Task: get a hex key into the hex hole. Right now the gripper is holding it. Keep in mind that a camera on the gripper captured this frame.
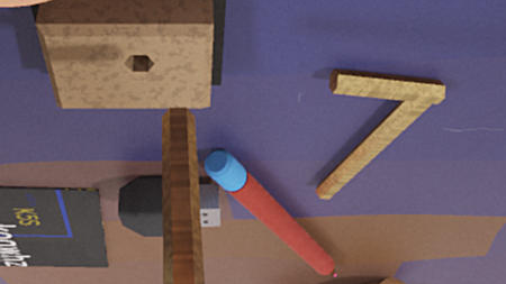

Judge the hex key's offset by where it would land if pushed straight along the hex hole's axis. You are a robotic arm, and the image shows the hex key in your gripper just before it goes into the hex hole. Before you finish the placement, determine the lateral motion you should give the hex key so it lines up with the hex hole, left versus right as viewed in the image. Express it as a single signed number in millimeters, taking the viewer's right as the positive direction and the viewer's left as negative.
-6.7 mm
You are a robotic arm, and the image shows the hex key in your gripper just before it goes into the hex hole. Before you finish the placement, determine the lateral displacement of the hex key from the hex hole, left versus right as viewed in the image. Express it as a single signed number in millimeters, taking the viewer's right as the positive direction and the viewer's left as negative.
+6.7 mm
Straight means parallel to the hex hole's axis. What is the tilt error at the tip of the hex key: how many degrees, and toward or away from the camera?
5° away from the camera
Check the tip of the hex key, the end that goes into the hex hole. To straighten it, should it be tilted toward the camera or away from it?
Toward the camera
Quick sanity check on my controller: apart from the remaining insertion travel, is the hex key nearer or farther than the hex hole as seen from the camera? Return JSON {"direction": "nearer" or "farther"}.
{"direction": "nearer"}
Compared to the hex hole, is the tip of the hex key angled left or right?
Left.
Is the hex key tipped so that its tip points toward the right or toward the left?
Its tip points toward the left.
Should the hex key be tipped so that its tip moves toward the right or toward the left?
Its tip should move toward the right.
